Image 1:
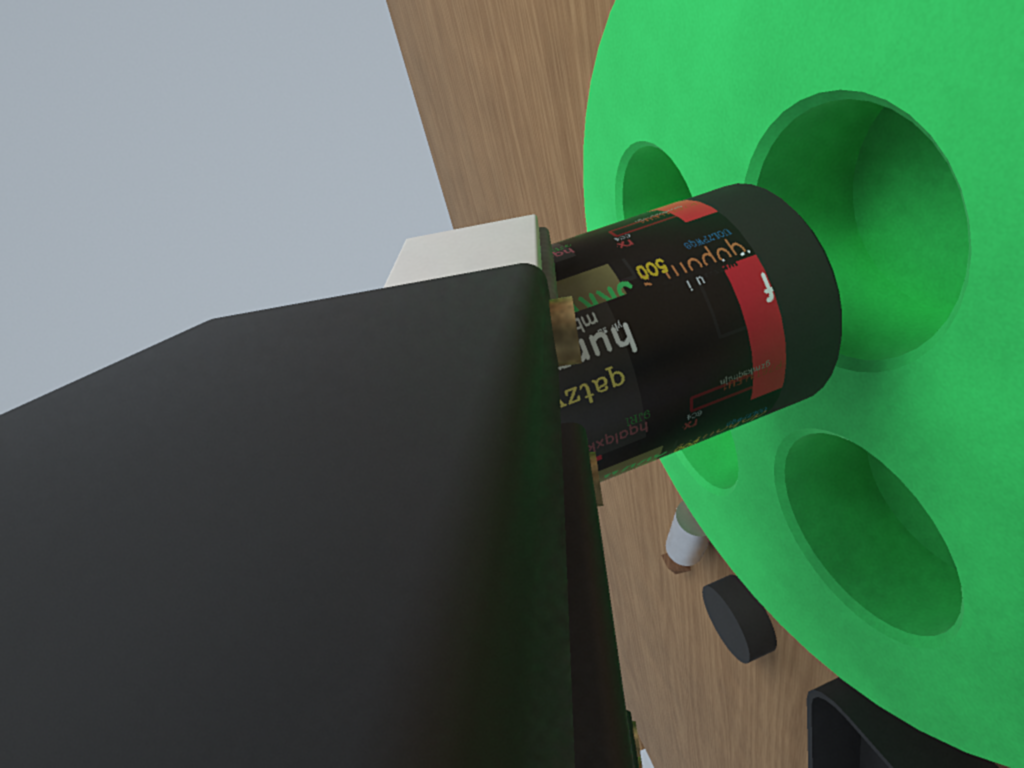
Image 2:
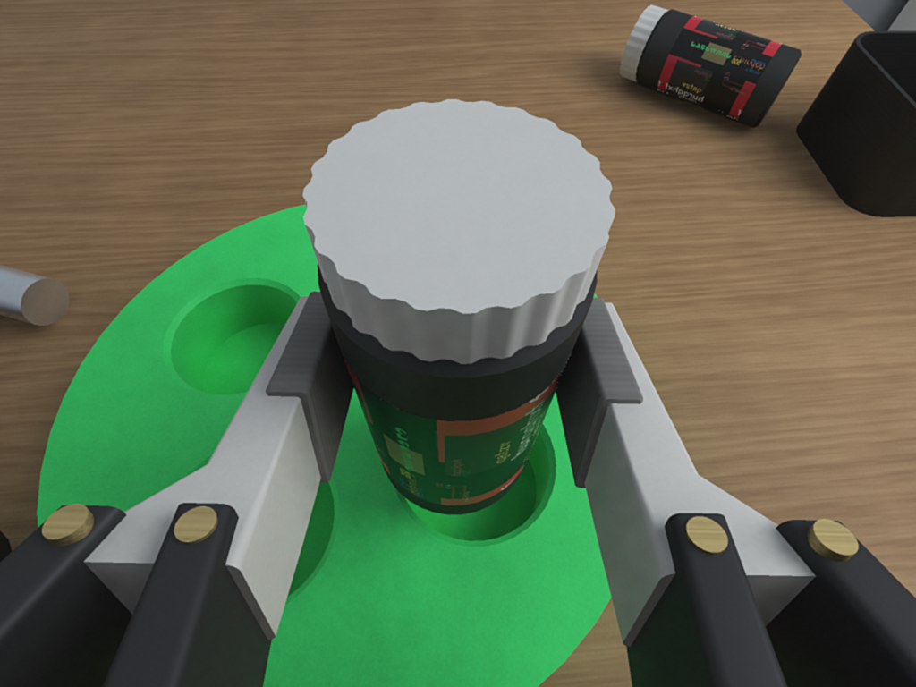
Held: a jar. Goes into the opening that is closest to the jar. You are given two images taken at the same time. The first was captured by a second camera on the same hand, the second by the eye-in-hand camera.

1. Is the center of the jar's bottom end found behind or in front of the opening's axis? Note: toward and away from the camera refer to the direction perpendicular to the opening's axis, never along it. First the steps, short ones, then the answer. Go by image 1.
Image 1: leading end at (760, 294), opening at (830, 242)
Image 2: leading end at (453, 440), opening at (473, 458)
Let g be the gap along the axis, d the offset away from image 1's camera, and s the offset downward in image 1
s ≈ 5.1 mm
In image 1 it looks 14.4 mm out along the axis: 0.77 g + 0.64 d - 0.02 s = 14.4
In image 2 it looks -6.9 mm across the axis (right is positive): -0.7 d - 0.72 s = -6.9
Solving: g = 15.0 mm, d = 4.6 mm
=> Behind
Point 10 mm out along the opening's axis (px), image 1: (787, 258)
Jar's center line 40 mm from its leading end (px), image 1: (584, 359)
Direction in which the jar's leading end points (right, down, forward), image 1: [0.93, -0.34, 0.13]
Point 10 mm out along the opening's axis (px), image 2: (474, 448)
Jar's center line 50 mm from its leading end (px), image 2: (455, 360)
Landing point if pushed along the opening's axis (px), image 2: (453, 456)
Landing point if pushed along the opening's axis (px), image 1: (822, 271)
